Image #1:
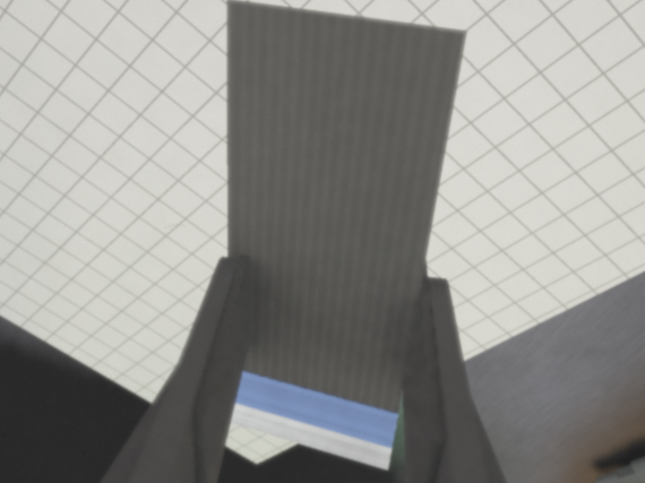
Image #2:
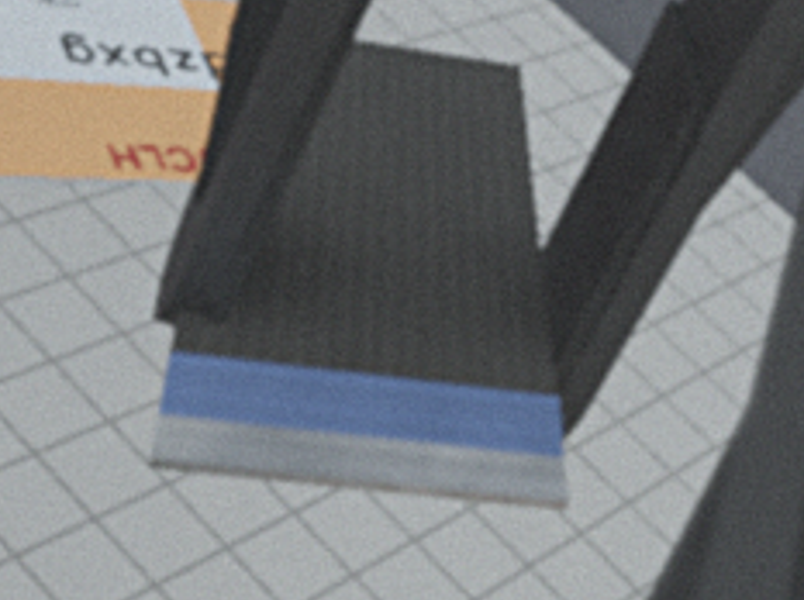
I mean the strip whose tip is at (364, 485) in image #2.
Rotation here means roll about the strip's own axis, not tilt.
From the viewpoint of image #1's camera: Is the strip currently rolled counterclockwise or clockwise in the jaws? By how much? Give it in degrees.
13 degrees clockwise
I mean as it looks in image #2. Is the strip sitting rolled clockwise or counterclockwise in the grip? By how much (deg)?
13 degrees counterclockwise
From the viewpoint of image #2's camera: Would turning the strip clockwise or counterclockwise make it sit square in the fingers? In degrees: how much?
13 degrees clockwise
